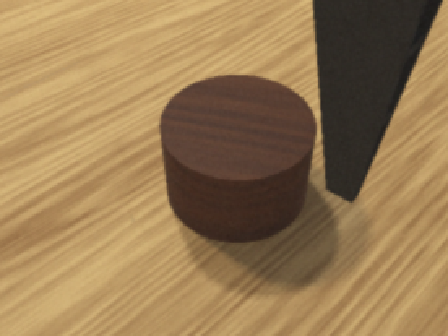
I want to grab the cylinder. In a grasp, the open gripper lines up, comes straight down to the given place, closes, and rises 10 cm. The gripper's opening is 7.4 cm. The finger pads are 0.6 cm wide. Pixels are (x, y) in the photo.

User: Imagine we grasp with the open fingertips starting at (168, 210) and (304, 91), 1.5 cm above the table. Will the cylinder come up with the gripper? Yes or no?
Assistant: Yes
